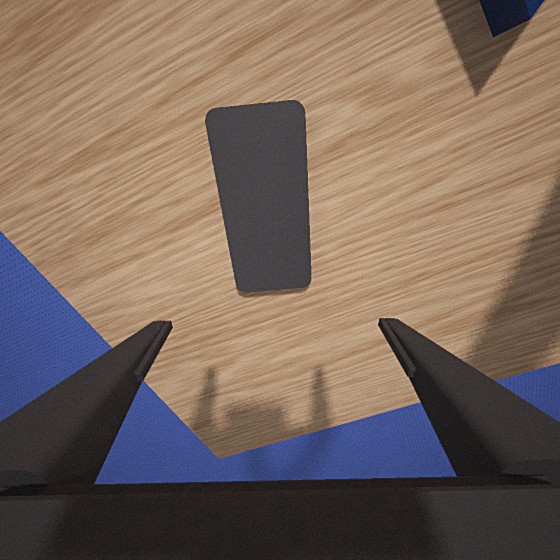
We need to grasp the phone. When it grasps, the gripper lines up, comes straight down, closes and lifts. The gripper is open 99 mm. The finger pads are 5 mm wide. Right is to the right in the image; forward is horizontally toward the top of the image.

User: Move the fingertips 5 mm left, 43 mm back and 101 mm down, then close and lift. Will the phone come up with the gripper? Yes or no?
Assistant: No

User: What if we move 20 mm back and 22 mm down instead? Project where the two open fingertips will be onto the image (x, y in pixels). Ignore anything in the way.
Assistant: (191, 327) and (359, 325)

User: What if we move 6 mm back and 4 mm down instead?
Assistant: (177, 328) and (373, 326)

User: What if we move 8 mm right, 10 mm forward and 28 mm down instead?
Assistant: (201, 279) and (378, 277)

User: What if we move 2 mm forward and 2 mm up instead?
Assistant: (169, 323) and (380, 321)

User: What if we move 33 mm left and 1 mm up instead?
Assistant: (100, 326) and (309, 323)

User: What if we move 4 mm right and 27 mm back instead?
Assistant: (189, 365) and (376, 362)

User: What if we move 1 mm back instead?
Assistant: (173, 325) and (377, 323)

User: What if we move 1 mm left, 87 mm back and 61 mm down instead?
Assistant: (216, 364) and (334, 362)
